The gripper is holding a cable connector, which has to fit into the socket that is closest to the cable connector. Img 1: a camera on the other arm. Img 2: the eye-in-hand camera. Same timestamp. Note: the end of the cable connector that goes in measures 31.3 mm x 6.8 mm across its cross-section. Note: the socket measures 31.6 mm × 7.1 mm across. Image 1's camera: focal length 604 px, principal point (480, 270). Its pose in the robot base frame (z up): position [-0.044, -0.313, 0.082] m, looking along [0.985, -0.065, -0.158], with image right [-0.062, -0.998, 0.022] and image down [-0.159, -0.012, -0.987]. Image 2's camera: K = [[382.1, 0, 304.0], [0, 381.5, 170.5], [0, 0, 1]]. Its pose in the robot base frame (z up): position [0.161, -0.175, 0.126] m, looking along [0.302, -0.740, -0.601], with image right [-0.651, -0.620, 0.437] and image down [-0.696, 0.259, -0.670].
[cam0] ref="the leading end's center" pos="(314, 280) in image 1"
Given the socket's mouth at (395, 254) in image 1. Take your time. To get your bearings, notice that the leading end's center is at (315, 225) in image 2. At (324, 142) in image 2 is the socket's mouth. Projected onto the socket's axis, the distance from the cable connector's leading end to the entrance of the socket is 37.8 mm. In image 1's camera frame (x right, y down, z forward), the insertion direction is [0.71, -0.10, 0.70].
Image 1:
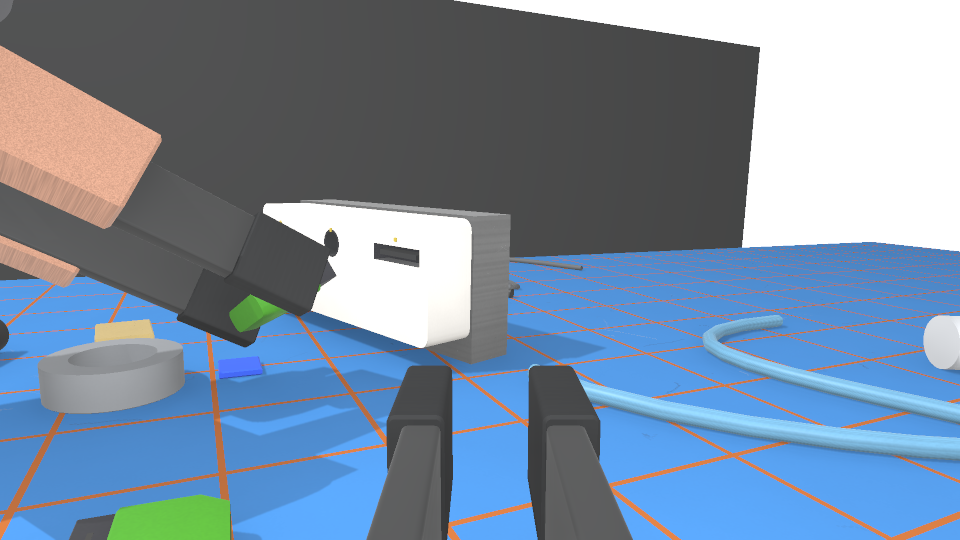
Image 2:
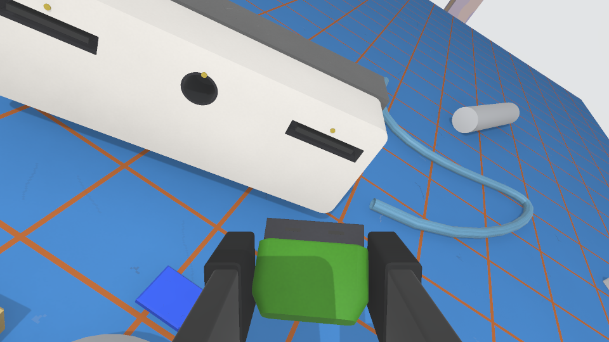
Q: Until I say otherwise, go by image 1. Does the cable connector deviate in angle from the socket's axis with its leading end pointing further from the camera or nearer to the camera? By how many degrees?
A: further, 2°
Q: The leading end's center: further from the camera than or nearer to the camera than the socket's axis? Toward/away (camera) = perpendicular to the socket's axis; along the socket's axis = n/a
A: further
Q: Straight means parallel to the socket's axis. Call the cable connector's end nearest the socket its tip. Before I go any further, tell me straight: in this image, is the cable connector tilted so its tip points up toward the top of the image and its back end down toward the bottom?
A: Yes
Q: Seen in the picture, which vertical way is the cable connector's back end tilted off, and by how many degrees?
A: Down, 17°
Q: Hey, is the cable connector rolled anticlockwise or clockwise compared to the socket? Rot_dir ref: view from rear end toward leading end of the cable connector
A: anticlockwise
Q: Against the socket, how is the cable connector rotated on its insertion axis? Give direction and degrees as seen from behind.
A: Anticlockwise 26°
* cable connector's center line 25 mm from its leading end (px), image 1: (256, 308)
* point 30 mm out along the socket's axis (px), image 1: (332, 260)
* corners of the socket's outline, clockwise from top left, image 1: (373, 242), (419, 250), (419, 267), (373, 258)
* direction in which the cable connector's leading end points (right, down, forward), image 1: [0.63, -0.39, 0.68]
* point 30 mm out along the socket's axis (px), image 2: (325, 195)
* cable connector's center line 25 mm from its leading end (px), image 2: (308, 303)
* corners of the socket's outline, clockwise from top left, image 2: (292, 119), (364, 150), (355, 162), (284, 133)
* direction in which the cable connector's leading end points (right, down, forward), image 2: [0.09, -0.85, 0.53]
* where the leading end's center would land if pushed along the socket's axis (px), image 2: (316, 154)
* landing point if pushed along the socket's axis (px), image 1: (395, 270)
